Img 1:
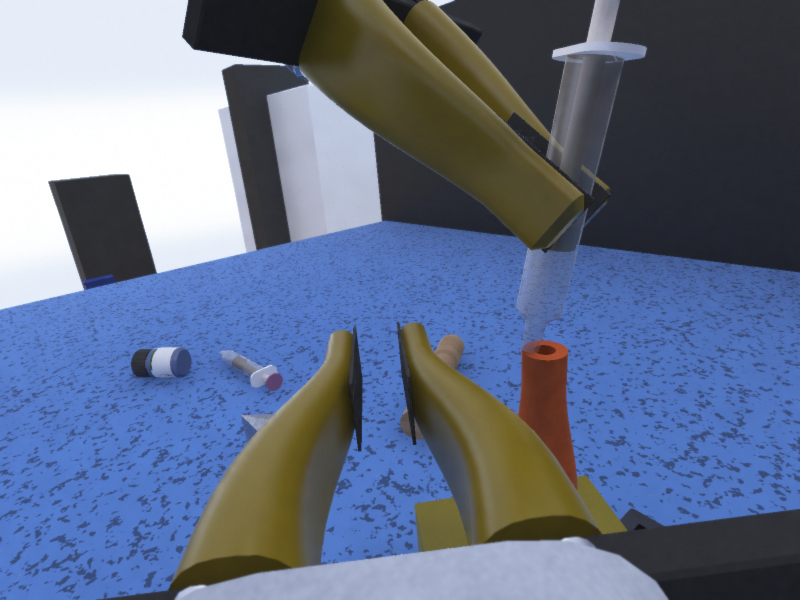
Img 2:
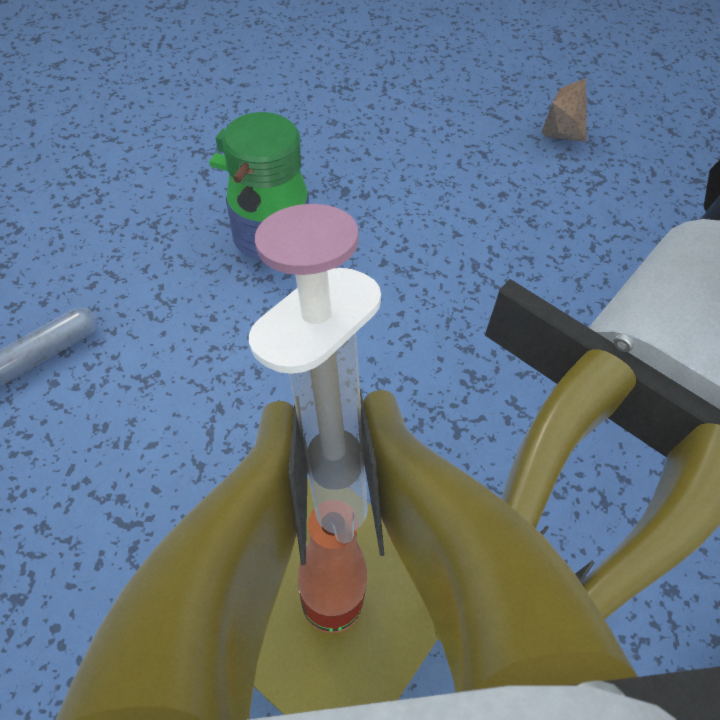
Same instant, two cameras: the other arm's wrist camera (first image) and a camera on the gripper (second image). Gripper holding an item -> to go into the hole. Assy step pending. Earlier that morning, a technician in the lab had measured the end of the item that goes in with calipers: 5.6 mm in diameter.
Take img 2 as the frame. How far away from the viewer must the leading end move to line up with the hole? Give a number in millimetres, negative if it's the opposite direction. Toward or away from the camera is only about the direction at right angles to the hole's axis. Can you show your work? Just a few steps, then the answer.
Img 2: leading end at [344, 534], hole at [333, 523]
Img 1: leading end at [529, 349], hole at [544, 349]
Let g be the gap along the axis, d the offset away from img 2's camera, and s the offset to the right in img 2
s ≈ 2.9 mm
In img 2 it looks -2.6 mm out along the axis: 0.32 g + 0.95 d - 0.03 s = -2.6
In img 1 it looks -0.1 mm out along the axis: 0.9 g - 0.21 d - 0.39 s = -0.1
Solving: g = 0.5 mm, d = -2.8 mm
Final answer: +2.8
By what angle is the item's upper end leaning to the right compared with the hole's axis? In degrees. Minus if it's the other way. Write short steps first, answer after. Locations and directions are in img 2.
Leading end at [344, 534]
50 mm back along its center line: [328, 405]
If it were straight, that would be at [350, 442]
The difference has a component of 23.2 px to the left
At about 5.63 px/mm, that's 23.2 / 5.63 = 4.1 mm
Its upper end leans asin(4.1 / 50) = 5° that way, so its leading end points to the right
Final answer: -5
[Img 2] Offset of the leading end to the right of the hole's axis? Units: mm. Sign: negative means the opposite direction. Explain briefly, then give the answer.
Leading end at [344, 534], hole at [333, 523]
Gap along the axis ≈ 0.5 mm
Pushed straight in, it lands at [344, 535]
Its miss has a component of 12.0 px to the right
Scale that way ≈ 4.12 px/mm
Offset = 12.0 / 4.12 = 2.9 mm
Final answer: +2.9
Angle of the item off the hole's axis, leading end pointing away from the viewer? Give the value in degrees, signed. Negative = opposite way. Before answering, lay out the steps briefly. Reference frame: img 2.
If it were straight, the item would be seen about 18° from end-on
It's seen about 27° from end-on
Its upper end leans 27 - 18 = 9° away from the viewer, so its leading end points toward the viewer
Final answer: -9
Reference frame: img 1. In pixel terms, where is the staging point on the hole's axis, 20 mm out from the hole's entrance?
[546, 280]
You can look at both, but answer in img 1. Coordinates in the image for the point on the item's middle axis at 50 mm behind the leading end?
[571, 160]
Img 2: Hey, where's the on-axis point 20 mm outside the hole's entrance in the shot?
[333, 492]
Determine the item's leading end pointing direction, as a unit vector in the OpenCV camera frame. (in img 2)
[0.04, 0.68, 0.73]
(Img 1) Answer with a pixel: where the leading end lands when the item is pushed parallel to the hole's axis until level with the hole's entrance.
[529, 351]
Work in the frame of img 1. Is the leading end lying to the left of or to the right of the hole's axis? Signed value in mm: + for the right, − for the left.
-3.9
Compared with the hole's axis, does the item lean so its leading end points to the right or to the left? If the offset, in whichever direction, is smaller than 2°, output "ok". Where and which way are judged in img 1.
Left
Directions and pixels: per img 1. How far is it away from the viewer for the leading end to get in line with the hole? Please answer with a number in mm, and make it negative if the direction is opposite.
+1.2
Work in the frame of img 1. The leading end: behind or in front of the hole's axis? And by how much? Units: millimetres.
In front, 1.2 mm
